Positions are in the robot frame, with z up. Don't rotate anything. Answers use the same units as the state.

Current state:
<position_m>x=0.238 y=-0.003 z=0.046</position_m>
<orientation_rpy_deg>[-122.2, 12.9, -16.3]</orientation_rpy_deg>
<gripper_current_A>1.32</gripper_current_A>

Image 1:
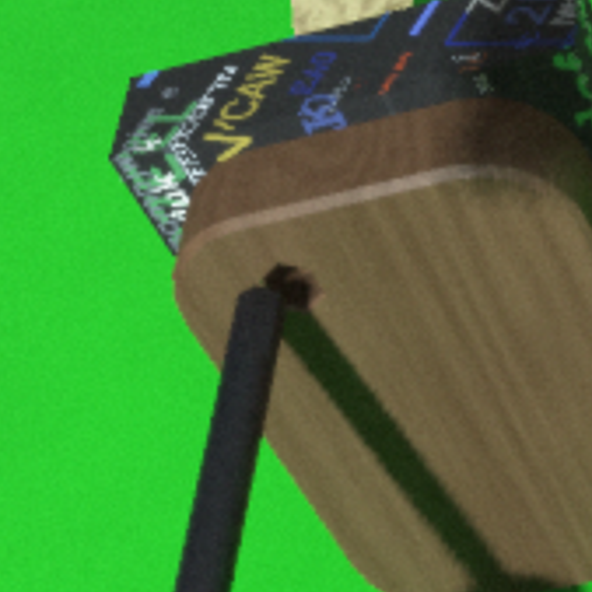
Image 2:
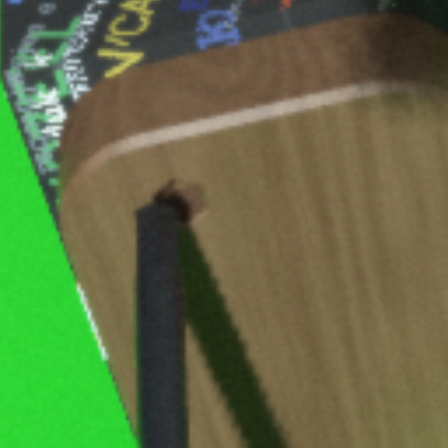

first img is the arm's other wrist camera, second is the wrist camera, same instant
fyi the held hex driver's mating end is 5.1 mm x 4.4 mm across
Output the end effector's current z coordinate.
0.046
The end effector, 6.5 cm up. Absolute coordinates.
x=0.238 y=-0.003 z=0.111
